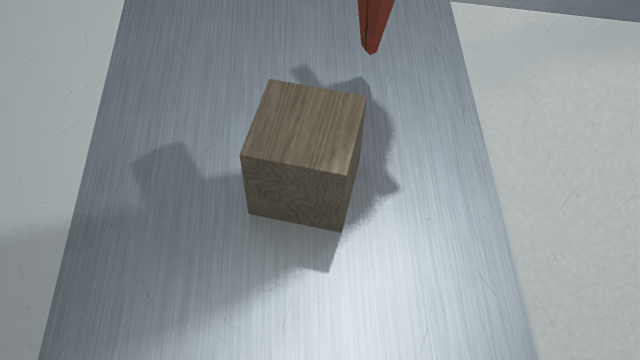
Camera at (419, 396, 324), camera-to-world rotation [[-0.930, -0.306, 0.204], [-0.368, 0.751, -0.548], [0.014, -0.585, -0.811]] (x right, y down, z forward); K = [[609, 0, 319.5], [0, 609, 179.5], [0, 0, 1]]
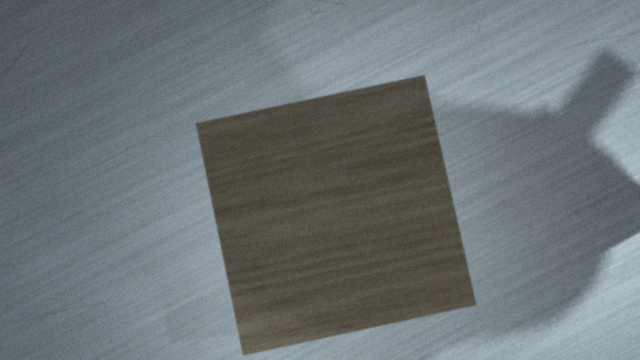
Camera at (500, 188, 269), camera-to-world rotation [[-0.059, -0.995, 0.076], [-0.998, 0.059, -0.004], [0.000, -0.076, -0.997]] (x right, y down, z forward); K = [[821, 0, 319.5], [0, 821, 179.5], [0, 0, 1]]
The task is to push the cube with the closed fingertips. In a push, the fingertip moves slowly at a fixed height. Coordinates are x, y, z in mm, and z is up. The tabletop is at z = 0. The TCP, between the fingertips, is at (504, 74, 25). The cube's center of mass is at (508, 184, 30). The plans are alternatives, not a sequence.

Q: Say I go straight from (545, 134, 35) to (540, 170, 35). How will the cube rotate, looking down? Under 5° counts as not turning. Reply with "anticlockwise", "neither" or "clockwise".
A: anticlockwise

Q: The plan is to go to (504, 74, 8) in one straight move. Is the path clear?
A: Yes.

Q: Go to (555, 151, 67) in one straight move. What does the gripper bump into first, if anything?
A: Nothing

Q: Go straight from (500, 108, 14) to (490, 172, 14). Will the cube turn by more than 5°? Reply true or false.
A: true

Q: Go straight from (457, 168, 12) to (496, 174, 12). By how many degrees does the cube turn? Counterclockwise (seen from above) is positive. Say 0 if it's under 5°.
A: 25

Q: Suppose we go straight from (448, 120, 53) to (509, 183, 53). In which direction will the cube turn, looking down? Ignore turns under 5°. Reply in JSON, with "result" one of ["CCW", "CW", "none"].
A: {"result": "CCW"}
